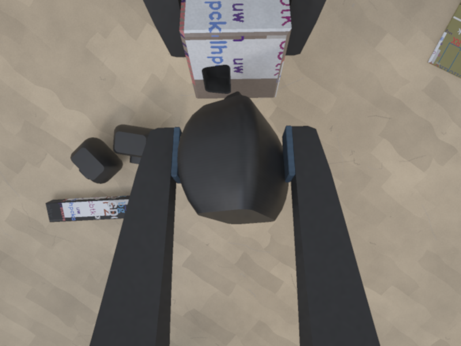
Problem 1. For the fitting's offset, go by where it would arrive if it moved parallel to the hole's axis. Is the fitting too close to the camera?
Yes.
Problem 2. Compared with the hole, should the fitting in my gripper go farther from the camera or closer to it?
It should go farther from the camera.
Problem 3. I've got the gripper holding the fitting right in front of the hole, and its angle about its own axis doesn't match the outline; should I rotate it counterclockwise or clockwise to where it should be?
Rotate it 25° clockwise.
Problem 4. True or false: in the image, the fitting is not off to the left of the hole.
True
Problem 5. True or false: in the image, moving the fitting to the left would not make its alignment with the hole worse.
True
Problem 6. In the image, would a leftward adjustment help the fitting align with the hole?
Yes
